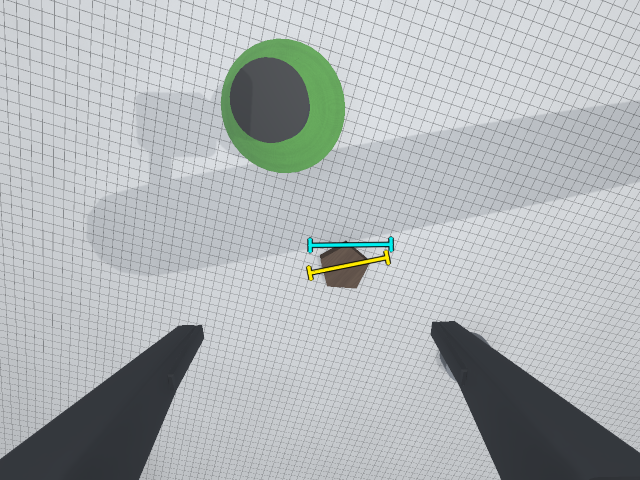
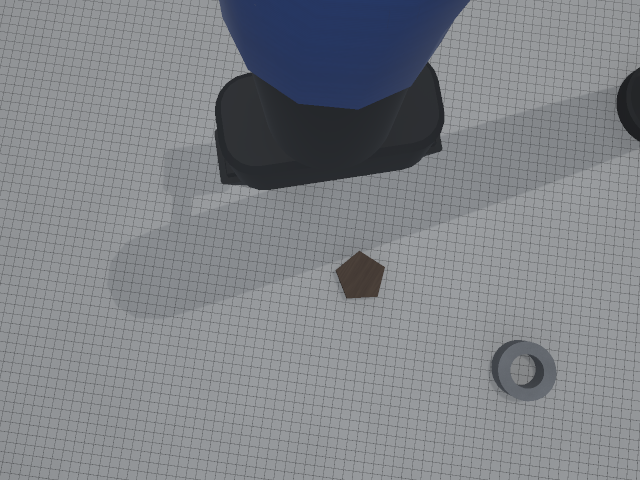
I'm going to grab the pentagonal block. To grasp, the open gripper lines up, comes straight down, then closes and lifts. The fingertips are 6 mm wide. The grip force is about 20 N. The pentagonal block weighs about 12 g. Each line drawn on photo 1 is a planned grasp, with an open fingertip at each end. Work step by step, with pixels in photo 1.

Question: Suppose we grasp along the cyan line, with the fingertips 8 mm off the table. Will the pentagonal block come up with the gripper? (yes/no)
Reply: Open fingertips: (310, 245) and (391, 244)
Way in: clear.
The fingers overlap it by 5 mm from their tips.
They meet a corner or a slope.
That's too steep for friction to hold.
Answer: no
